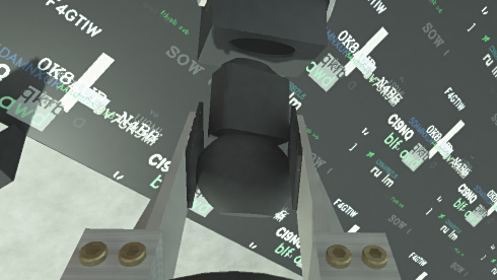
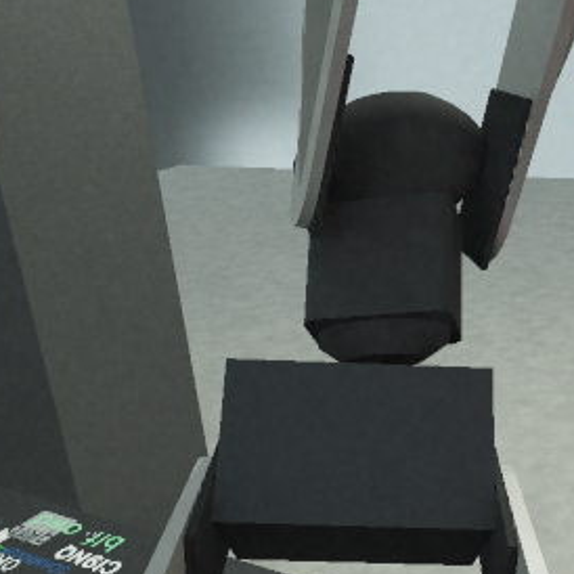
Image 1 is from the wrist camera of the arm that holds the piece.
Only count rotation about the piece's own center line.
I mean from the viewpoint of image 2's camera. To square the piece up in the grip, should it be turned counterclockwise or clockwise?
Clockwise
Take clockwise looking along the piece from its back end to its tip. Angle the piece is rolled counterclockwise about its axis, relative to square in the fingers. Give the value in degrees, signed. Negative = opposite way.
-30.1
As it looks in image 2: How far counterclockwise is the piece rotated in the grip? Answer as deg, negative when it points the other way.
30.1
